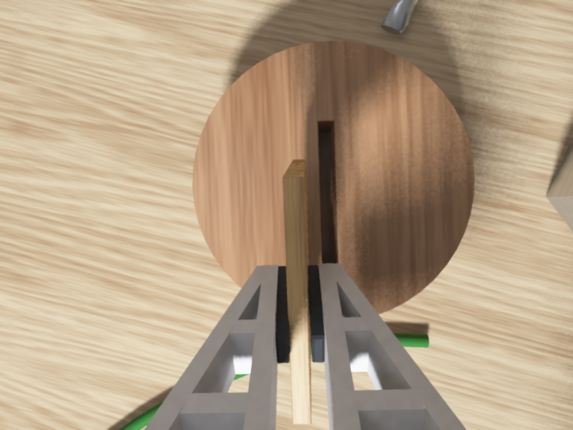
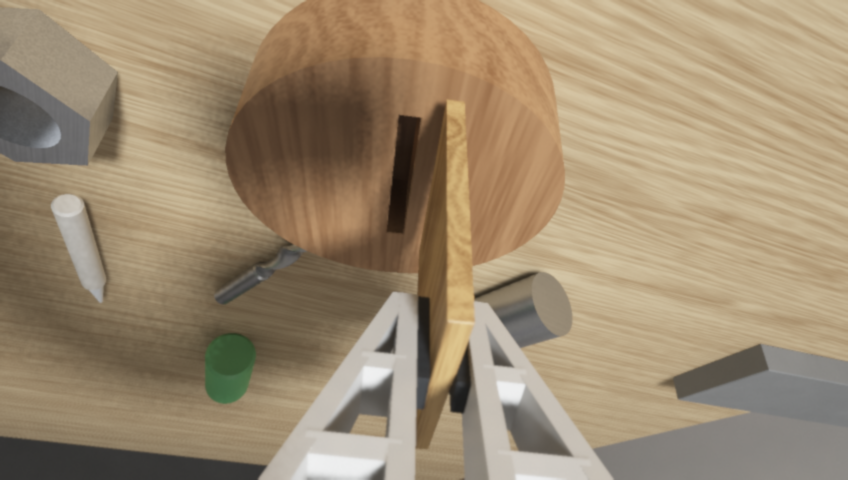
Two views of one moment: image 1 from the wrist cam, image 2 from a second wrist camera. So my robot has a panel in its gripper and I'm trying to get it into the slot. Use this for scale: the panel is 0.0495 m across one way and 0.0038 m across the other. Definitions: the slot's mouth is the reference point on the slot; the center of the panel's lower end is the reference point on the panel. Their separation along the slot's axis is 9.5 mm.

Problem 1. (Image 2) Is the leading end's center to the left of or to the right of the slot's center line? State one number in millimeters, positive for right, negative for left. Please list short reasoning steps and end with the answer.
Leading end at [438, 186], slot at [401, 184]
Gap along the axis ≈ 9.5 mm
Pushed straight in, it lands at [439, 157]
Its miss has a component of 36.6 px right
Scale that way ≈ 3.74 px/mm
Offset = 36.6 / 3.74 = 9.8 mm
Answer: 9.8
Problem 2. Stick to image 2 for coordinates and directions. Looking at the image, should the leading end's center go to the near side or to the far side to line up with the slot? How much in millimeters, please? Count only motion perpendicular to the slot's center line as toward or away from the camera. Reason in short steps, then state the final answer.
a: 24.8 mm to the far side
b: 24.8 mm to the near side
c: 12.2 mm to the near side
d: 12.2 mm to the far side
Leading end at [438, 186], slot at [401, 184]
Gap along the axis ≈ 9.5 mm
Pushed straight in, it lands at [439, 157]
Its miss has a component of 29.5 px to the near side
Scale that way ≈ 2.42 px/mm
Offset = 29.5 / 2.42 = 12.2 mm
Answer: d
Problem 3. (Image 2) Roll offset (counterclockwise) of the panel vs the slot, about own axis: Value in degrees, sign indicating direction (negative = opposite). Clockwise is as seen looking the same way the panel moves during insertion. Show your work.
Across its leading end, its midline runs from [430, 185] to [446, 187]
Matched to the slot, that would run from [430, 185] to [446, 187]
So it's rolled about 0°
Answer: 0
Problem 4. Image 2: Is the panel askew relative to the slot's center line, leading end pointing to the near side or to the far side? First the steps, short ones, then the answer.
If it were straight, the panel would be seen about 52° from end-on
It's seen about 42° from end-on
Its tail end leans 52 - 42 = 10° to the near side, so its leading end points to the far side
Answer: far side
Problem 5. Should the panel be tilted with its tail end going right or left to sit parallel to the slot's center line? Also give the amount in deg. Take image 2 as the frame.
left, 1°
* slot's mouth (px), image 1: [328, 197]
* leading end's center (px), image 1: [301, 238]
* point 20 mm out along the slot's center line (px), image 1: [331, 195]
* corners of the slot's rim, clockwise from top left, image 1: [317, 121], [334, 120], [338, 273], [322, 274]
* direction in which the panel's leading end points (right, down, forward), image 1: [0.05, -0.18, 0.98]
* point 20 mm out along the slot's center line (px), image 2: [395, 245]
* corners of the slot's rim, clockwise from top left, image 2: [398, 115], [421, 118], [403, 234], [386, 232]
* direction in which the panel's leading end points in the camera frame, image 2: [0.03, -0.74, 0.67]
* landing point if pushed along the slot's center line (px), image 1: [302, 236]
